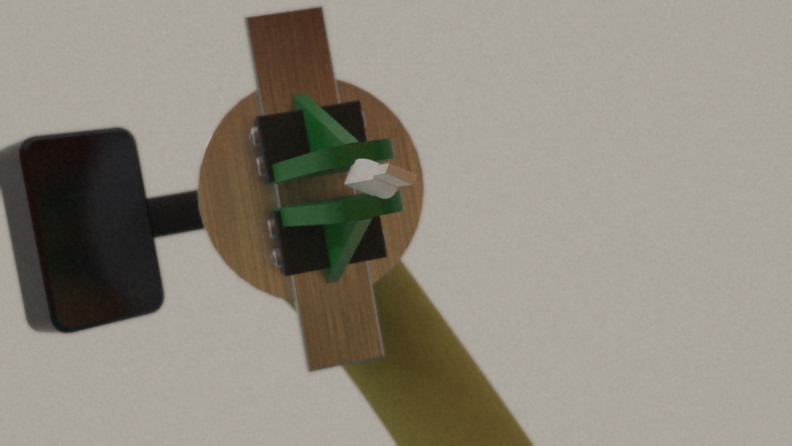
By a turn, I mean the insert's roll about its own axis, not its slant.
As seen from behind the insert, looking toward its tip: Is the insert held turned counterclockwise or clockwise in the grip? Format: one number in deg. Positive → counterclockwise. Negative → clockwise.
32
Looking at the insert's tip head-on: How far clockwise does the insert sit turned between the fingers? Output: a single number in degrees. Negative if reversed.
32
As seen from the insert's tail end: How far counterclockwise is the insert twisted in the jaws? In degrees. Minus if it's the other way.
32
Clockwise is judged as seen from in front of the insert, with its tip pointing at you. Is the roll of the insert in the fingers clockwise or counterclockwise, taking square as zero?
Clockwise
